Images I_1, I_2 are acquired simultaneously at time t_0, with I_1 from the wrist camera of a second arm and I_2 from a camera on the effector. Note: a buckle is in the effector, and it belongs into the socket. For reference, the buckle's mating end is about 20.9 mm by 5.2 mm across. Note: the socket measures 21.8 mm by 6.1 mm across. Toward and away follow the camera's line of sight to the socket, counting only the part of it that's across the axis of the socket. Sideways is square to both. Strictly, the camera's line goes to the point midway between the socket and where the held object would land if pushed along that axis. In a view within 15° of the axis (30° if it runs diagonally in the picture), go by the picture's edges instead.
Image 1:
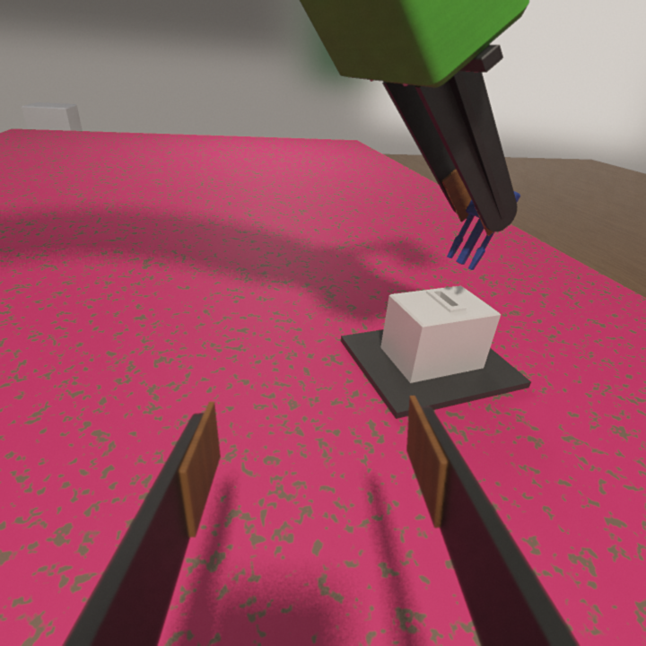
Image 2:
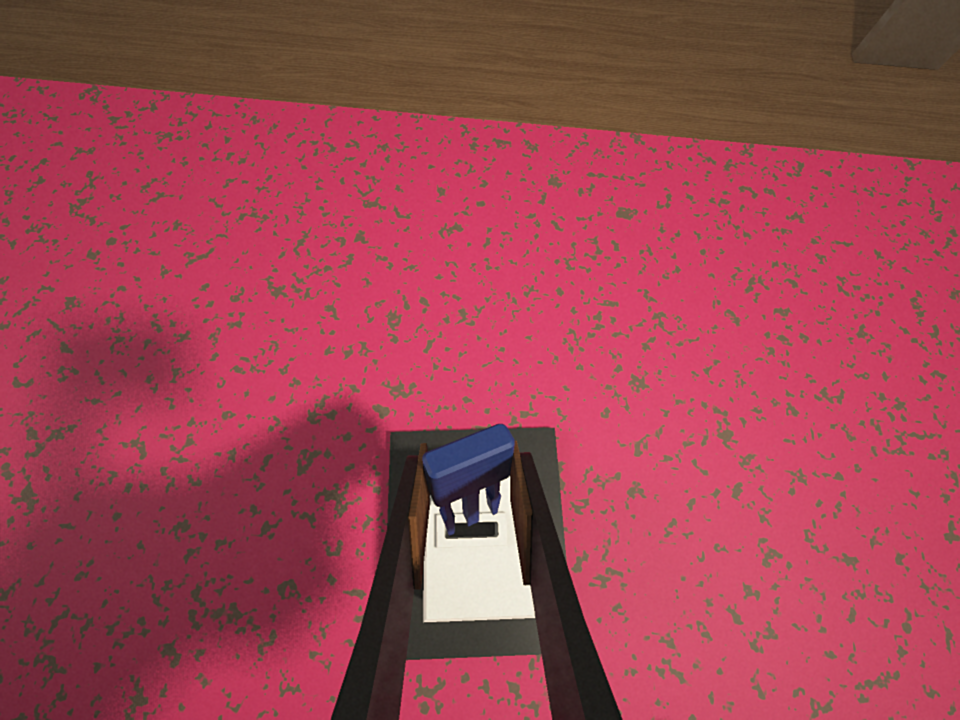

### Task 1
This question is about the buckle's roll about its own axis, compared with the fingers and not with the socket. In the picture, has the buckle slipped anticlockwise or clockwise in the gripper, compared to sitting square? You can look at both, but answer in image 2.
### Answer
anticlockwise

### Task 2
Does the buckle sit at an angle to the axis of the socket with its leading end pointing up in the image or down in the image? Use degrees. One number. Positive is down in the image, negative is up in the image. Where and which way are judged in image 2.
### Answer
19.2

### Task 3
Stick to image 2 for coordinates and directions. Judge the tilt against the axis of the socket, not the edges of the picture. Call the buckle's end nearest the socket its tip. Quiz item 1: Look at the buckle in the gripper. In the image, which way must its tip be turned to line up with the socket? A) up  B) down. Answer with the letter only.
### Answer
A

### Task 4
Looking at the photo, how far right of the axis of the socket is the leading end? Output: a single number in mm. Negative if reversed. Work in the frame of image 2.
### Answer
-0.3

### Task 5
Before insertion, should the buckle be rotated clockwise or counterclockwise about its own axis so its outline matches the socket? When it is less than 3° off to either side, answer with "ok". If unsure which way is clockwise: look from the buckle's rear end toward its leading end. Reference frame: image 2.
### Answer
clockwise

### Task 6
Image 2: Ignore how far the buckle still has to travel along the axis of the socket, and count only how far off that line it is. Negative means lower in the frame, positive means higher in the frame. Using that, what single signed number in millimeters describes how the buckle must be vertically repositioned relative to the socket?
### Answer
-4.4 mm

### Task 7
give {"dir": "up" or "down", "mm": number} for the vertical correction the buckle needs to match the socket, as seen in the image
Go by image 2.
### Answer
{"dir": "down", "mm": 4.4}

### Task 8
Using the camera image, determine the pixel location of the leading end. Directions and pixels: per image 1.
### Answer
(459, 263)

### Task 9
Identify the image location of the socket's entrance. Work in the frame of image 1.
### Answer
(446, 298)

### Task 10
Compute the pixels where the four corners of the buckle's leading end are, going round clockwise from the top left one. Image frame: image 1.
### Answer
(446, 256), (449, 257), (473, 270), (470, 269)

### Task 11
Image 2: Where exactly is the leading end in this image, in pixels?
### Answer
(470, 517)

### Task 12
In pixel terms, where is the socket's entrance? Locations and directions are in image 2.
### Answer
(471, 530)

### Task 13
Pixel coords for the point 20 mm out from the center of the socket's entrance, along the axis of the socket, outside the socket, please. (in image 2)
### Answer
(471, 530)

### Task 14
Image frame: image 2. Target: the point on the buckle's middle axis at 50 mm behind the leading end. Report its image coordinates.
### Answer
(469, 450)

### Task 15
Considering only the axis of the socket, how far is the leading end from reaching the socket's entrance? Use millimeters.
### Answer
25.0 mm

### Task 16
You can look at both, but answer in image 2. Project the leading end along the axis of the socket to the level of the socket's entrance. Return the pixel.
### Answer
(470, 518)

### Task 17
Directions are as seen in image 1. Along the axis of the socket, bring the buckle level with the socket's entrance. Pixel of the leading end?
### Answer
(451, 297)
